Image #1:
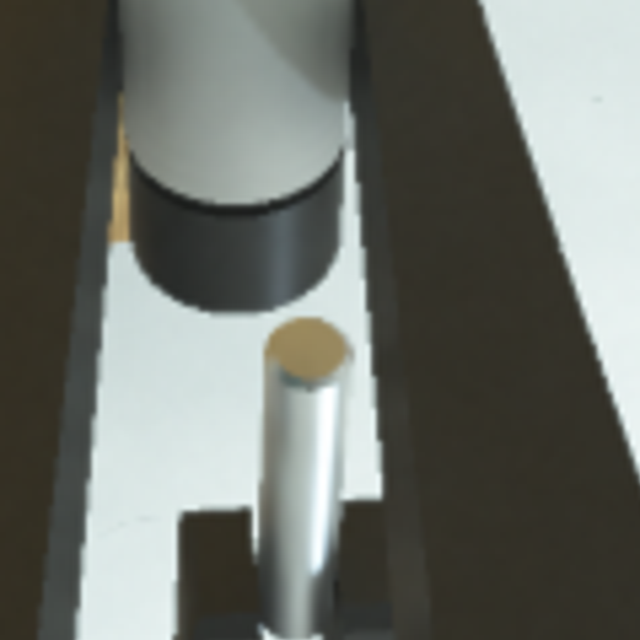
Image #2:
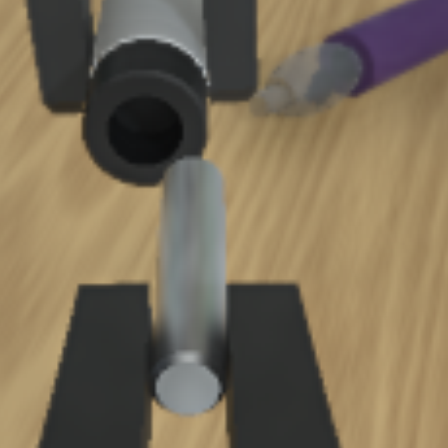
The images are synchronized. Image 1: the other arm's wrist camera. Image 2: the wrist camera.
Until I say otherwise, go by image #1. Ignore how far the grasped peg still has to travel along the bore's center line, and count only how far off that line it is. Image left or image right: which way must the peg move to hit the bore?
Image left
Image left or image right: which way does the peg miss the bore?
Image right
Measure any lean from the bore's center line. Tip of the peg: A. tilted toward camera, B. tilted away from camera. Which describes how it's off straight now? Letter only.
A
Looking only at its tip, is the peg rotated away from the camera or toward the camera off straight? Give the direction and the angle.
Toward the camera, 2°
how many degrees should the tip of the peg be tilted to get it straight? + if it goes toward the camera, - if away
-2°
